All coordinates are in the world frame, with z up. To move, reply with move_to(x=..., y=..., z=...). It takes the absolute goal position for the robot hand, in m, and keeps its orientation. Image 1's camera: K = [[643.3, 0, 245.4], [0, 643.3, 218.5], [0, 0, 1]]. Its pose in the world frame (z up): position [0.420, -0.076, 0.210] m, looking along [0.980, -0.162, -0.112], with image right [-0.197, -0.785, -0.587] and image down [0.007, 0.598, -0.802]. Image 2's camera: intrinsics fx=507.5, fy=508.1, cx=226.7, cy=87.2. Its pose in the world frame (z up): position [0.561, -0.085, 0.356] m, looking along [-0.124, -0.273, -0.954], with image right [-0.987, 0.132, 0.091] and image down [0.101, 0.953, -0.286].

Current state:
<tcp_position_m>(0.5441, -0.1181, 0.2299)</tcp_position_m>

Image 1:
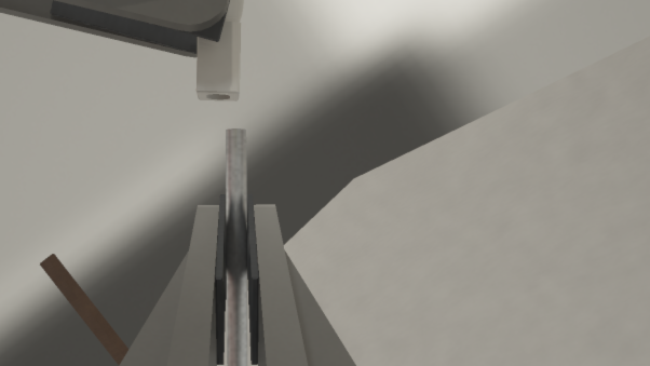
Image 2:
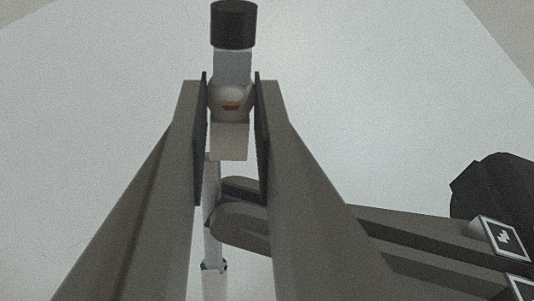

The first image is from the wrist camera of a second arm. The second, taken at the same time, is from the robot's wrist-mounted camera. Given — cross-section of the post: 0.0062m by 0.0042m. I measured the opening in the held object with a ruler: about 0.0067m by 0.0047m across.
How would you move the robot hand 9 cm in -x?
move_to(x=0.4541, y=-0.1181, z=0.2299)
